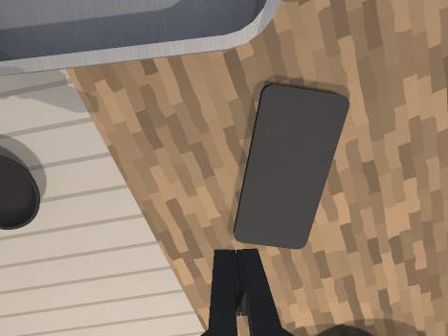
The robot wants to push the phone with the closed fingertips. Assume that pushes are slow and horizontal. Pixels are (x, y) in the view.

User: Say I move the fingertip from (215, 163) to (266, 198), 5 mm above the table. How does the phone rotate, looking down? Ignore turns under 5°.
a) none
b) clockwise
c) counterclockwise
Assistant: c

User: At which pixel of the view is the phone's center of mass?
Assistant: (285, 174)

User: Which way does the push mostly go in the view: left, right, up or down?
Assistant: right
